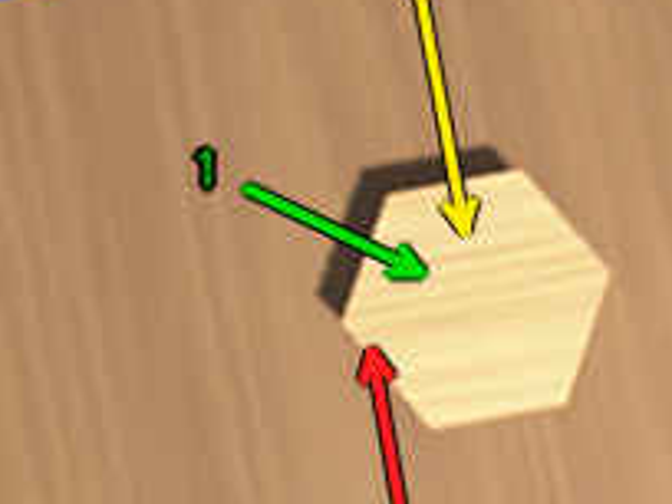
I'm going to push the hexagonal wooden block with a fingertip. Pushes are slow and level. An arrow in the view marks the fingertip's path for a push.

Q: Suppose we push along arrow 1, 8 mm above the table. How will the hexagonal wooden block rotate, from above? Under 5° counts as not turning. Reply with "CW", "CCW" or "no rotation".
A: no rotation
